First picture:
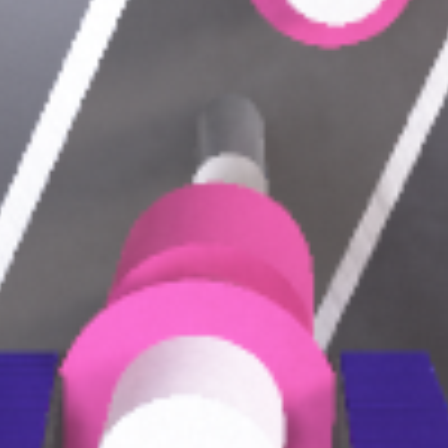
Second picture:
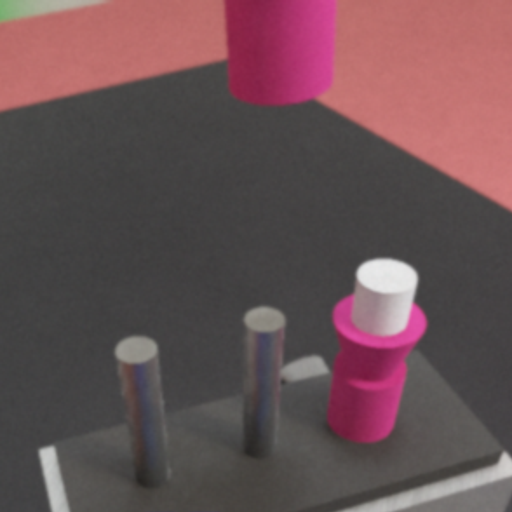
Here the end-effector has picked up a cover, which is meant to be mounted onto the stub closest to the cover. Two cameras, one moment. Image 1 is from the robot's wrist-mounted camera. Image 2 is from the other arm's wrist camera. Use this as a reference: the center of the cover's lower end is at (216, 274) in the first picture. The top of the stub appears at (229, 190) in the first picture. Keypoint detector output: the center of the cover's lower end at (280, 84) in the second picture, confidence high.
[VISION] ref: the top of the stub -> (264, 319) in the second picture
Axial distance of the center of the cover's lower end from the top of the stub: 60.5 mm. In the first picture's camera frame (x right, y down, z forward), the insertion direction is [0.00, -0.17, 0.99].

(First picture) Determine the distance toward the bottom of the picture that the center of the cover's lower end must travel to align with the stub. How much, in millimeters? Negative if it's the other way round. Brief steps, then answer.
Leading end at (216, 274), stub at (229, 190)
Gap along the axis ≈ 60.5 mm
Pushed straight on, it lands at (219, 166)
Its miss has a component of 24.9 px toward the top of the picture
Scale that way ≈ 6.66 px/mm
Offset = 24.9 / 6.66 = 3.7 mm
Final answer: +3.7

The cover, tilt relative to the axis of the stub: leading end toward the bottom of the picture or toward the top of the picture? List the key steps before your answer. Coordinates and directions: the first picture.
Leading end at (216, 274)
30 mm back along its center line: (203, 368)
If it were straight, that would be at (213, 354)
The difference has a component of 14.8 px toward the bottom of the picture
At about 9.72 px/mm, that's 14.8 / 9.72 = 1.5 mm
Its back end leans asin(1.5 / 30) = 3° that way, so its leading end points toward the top of the picture
Final answer: Up

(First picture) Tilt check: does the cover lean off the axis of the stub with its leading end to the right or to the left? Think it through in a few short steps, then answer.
Leading end at (216, 274)
30 mm back along its center line: (203, 368)
If it were straight, that would be at (213, 354)
The difference has a component of 10.3 px to the left
At about 10.1 px/mm, that's 10.3 / 10.1 = 1.0 mm
Its back end leans asin(1.0 / 30) = 2° that way, so its leading end points to the right
Final answer: Right
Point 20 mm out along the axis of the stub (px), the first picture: (229, 222)
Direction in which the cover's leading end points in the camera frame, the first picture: [0.04, -0.21, 0.98]
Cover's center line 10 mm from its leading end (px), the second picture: (280, 34)
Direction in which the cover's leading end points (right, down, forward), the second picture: [0.10, 0.69, 0.72]
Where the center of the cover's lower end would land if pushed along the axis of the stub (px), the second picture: (269, 311)

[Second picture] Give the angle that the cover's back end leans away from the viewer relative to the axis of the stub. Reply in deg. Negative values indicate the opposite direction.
-1
